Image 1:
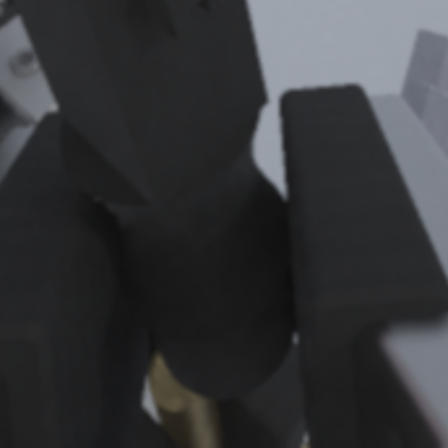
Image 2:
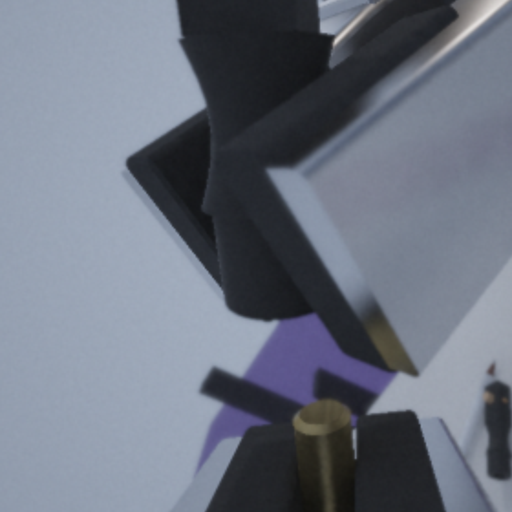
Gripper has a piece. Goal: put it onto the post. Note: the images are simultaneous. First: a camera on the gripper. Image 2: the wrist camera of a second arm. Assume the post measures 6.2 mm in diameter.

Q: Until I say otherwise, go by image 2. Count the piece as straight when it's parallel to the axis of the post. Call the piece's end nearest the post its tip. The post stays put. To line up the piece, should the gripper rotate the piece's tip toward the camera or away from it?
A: Rotate the tip 6° toward the camera.

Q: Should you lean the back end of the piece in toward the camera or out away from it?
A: away

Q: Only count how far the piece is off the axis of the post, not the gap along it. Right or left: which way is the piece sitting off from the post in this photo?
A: left

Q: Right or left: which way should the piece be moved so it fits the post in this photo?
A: right

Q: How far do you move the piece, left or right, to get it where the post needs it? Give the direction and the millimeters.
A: 2.6 mm right

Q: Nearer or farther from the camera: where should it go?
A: nearer

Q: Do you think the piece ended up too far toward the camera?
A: No

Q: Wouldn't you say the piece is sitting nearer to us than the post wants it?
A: No
